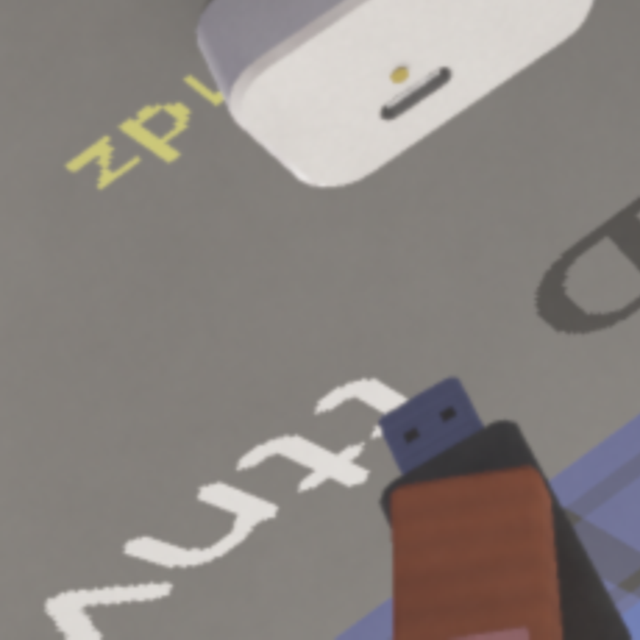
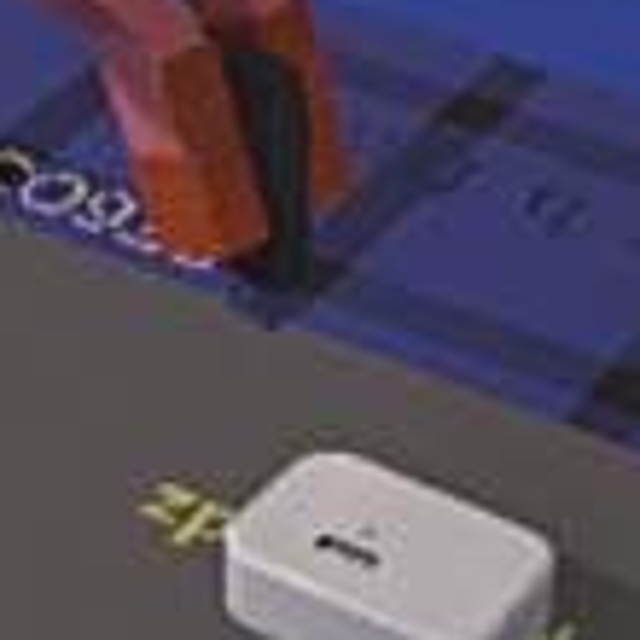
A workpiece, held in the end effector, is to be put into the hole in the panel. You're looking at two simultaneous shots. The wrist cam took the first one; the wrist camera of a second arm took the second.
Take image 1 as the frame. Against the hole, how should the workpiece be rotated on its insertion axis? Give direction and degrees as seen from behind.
Anticlockwise 11°

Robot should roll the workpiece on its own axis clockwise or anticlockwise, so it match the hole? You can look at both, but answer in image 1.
anticlockwise

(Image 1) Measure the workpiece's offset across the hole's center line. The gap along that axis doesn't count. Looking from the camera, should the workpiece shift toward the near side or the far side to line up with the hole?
Near side

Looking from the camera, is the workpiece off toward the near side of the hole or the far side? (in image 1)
Far side

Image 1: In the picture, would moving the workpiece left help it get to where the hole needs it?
No
